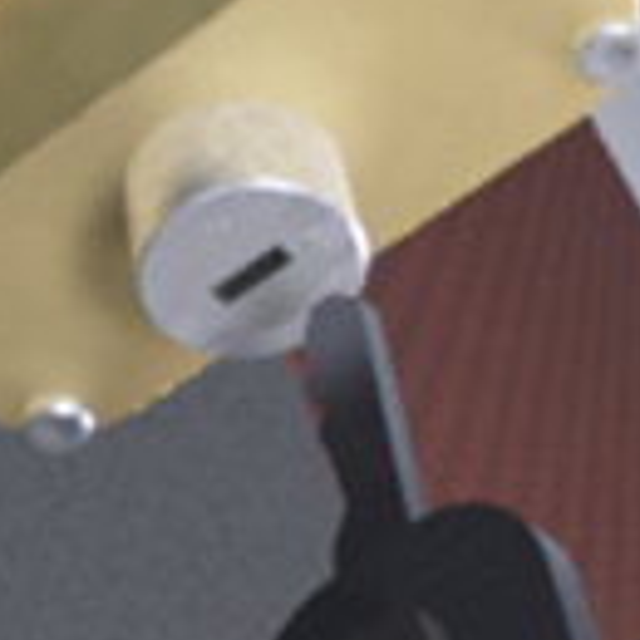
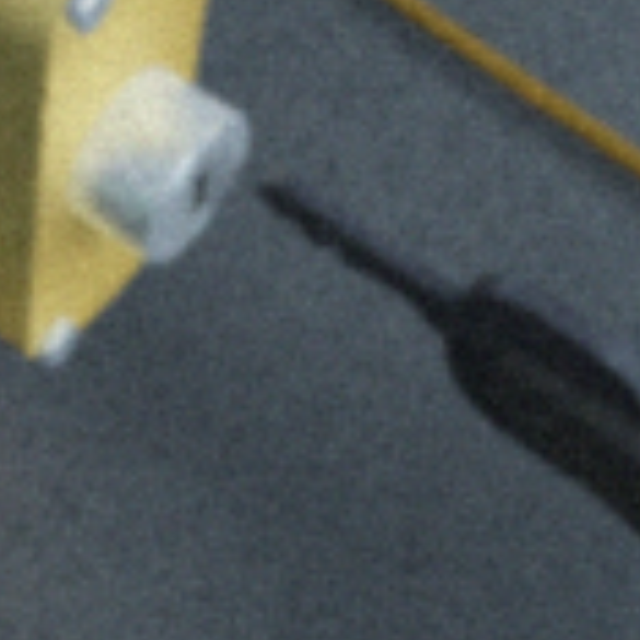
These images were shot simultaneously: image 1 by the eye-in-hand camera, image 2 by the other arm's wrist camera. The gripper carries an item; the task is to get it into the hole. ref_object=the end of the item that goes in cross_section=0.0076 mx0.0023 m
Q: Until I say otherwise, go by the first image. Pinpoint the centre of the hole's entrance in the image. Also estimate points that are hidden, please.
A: (251, 274)
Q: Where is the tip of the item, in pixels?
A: (329, 306)
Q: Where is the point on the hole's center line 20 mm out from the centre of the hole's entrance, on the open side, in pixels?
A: (286, 441)
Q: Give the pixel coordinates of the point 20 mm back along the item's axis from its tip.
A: (365, 479)
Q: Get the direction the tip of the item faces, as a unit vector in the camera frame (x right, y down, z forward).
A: [-0.05, -0.54, 0.84]
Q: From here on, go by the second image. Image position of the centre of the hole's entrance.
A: (199, 191)
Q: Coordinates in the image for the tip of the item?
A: (261, 181)
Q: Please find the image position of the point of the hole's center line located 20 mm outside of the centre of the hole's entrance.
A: (337, 278)
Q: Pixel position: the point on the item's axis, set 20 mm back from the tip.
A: (398, 276)
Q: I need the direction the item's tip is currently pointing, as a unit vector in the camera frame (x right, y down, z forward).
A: [-0.75, -0.56, 0.36]
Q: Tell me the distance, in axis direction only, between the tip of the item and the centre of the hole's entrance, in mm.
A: 7 mm
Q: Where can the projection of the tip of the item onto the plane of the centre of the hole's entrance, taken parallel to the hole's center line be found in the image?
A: (214, 152)
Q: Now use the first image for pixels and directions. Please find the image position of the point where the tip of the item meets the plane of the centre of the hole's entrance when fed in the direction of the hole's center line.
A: (315, 254)
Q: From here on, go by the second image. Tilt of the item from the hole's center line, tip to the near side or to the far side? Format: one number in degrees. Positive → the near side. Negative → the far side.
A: -1
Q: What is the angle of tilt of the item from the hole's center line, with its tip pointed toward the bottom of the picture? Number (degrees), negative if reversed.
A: -3
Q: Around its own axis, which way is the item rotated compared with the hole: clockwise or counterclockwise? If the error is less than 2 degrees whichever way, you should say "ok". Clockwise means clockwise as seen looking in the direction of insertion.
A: counterclockwise
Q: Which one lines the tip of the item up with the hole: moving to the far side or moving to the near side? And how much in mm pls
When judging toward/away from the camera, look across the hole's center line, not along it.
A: far side, 3 mm
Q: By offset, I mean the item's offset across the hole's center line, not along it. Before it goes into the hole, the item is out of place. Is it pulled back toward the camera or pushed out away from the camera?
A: Pulled back
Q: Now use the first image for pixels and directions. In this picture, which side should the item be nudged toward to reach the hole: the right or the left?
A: It should be nudged toward the left.
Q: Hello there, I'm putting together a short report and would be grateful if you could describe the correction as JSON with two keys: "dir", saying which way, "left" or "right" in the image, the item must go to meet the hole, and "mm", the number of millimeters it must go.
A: {"dir": "left", "mm": 6}
